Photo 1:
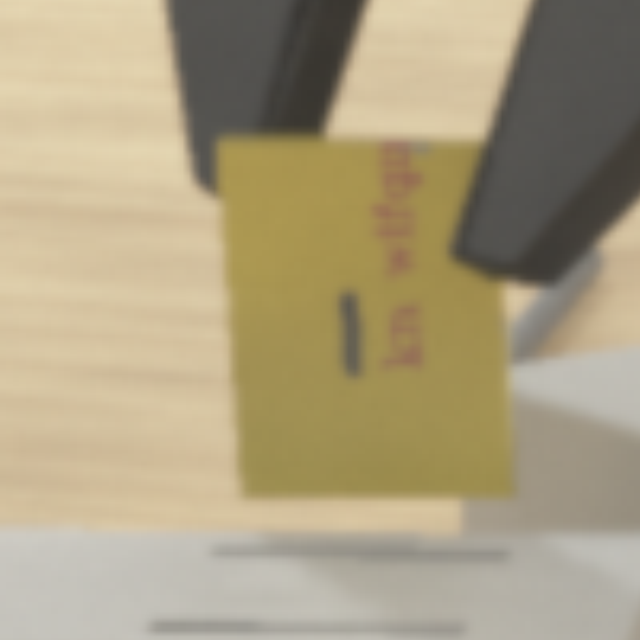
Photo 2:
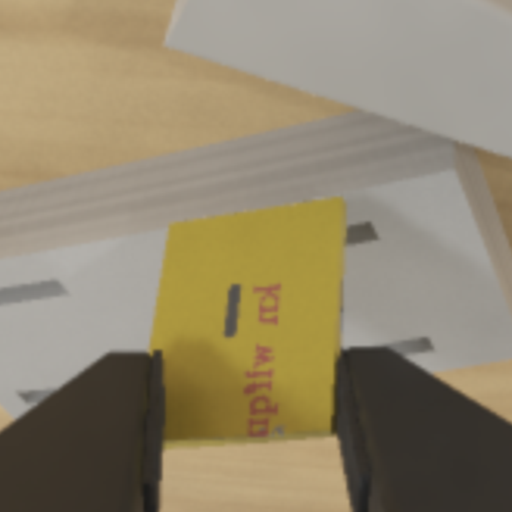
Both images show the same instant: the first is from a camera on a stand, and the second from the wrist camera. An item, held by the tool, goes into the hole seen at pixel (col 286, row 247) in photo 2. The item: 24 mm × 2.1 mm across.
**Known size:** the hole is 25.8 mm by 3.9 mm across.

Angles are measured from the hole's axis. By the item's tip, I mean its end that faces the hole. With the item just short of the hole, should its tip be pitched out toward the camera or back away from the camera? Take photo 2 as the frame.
Back away from the camera

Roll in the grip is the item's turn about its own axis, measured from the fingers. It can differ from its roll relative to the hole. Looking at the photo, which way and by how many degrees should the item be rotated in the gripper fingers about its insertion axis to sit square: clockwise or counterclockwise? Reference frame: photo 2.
clockwise, 22.4°

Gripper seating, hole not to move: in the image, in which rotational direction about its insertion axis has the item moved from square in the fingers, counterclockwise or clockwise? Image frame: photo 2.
Counterclockwise

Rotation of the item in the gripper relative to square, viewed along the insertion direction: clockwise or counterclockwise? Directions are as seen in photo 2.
Counterclockwise

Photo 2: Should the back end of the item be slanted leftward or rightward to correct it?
It should be slanted leftward.

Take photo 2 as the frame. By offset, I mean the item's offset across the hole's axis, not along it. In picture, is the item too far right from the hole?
No

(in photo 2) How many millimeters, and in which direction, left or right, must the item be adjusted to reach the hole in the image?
4.6 mm, right

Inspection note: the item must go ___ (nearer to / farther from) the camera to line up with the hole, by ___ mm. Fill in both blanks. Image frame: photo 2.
Farther from, 9.1 mm

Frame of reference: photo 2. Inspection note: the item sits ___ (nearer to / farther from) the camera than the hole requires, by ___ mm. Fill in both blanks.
Nearer to, 9.1 mm

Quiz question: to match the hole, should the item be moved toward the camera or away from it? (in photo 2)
Away from it
